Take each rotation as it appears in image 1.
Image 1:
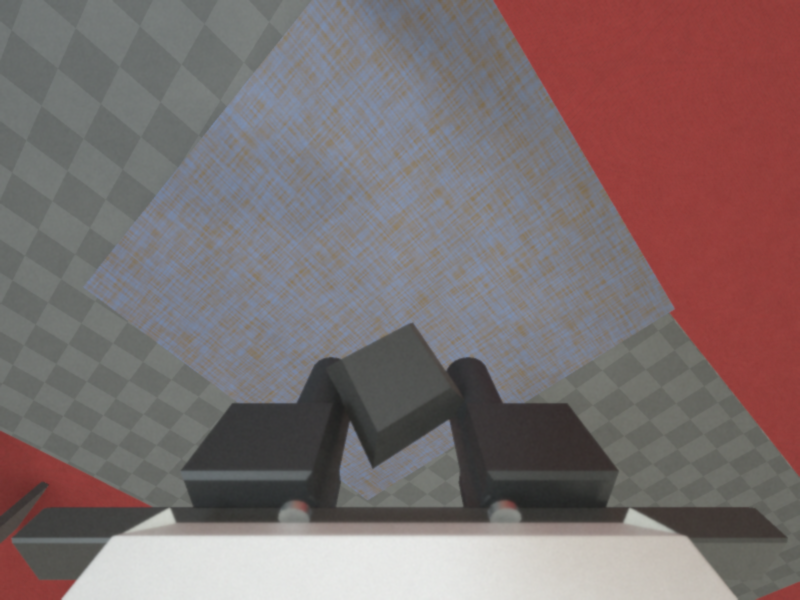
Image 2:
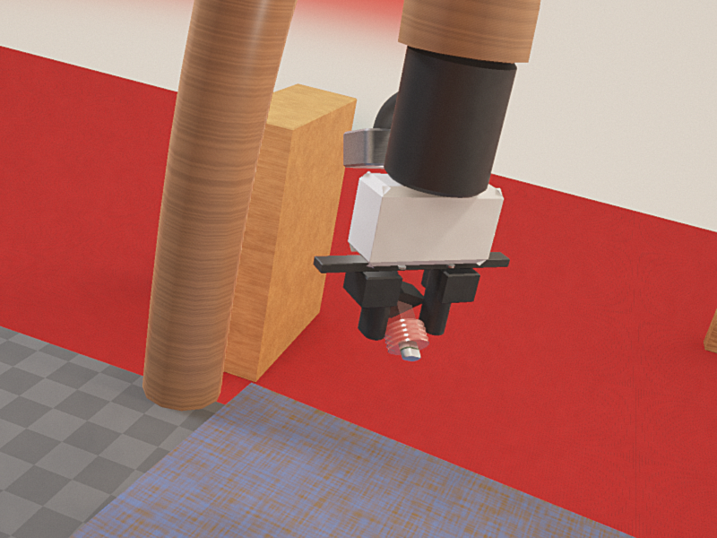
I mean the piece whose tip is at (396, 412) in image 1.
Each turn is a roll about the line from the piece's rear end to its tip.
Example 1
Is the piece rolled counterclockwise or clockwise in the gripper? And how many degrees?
30° counterclockwise
